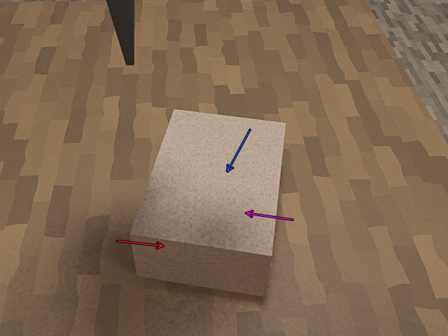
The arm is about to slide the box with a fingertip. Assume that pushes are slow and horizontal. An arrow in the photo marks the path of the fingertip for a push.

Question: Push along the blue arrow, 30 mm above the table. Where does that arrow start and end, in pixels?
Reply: From (250, 129) to (227, 171)

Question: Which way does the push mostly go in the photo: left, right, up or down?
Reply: down

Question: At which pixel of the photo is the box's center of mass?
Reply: (215, 195)

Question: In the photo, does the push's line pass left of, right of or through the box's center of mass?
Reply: Through it

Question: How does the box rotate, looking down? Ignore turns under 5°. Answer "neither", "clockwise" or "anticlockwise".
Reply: neither
